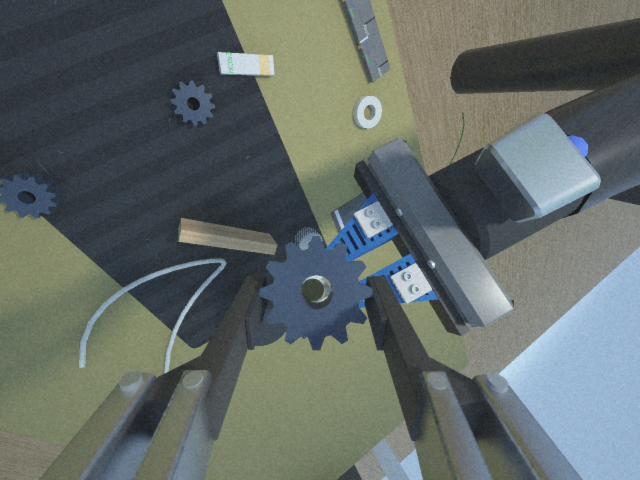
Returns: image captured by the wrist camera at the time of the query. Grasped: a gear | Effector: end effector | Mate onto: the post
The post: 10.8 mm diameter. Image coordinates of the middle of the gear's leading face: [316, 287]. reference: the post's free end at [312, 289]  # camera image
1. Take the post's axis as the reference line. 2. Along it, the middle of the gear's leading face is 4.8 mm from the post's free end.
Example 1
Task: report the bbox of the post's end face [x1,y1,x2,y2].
[301, 278, 323, 301]
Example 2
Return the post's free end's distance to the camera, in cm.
13.1 cm
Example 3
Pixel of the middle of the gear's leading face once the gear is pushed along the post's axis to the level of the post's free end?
[316, 288]
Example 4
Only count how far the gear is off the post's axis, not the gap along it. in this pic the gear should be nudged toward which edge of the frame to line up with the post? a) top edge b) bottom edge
b
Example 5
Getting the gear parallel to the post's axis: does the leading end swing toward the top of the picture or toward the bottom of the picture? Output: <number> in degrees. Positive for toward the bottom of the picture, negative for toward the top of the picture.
8
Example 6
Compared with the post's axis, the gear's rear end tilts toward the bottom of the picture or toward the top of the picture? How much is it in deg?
8° down
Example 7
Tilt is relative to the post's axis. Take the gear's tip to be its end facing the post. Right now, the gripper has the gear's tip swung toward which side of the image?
Left
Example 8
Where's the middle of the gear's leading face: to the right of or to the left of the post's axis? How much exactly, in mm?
2 mm right
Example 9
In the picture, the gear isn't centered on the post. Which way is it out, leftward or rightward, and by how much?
Rightward, 2 mm
